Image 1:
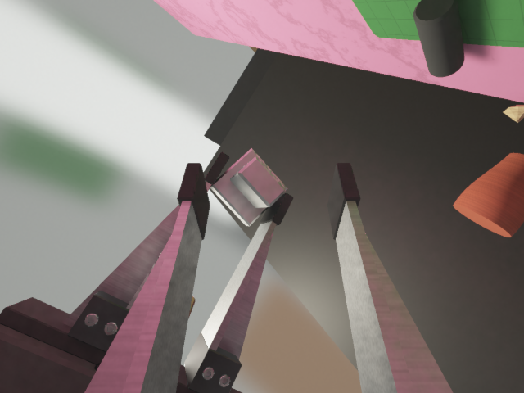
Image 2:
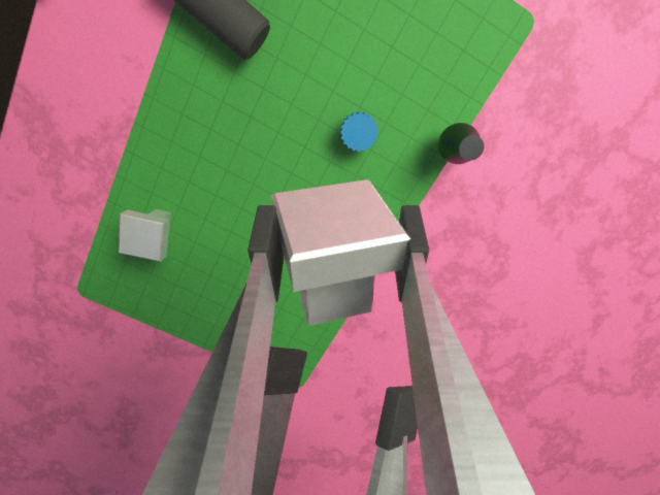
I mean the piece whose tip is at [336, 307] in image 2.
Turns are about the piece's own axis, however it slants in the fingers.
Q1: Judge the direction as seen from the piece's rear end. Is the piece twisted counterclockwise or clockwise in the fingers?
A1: Counterclockwise

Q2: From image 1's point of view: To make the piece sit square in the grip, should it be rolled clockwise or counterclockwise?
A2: Counterclockwise
